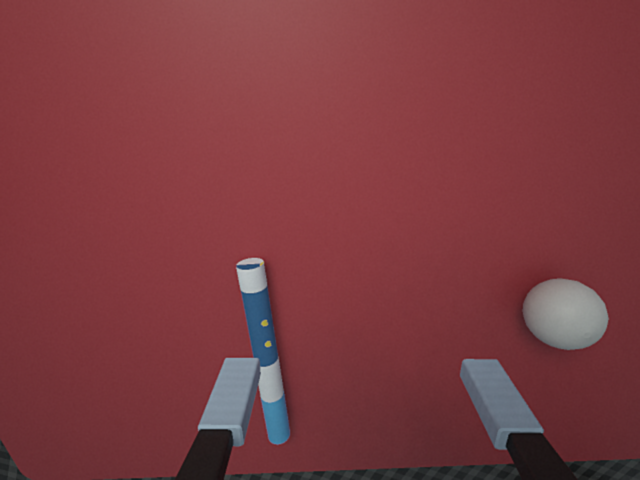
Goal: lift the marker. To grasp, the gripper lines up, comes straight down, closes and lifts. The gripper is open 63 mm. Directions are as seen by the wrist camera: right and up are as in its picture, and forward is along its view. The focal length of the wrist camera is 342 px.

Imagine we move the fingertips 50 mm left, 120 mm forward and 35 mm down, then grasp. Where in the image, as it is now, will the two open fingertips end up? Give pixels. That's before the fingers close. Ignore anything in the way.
[216, 351] and [310, 352]

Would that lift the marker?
Yes.

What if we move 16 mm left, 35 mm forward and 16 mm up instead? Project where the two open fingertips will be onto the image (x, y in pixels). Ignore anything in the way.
[236, 296] and [387, 296]

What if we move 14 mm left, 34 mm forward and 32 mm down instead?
[241, 413] and [393, 414]

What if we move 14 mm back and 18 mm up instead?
[252, 318] and [480, 318]

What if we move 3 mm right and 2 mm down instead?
[270, 371] and [470, 373]

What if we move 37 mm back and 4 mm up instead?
[230, 412] and [533, 415]

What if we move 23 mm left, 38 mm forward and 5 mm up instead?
[221, 321] and [368, 322]

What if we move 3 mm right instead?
[270, 366] and [470, 367]
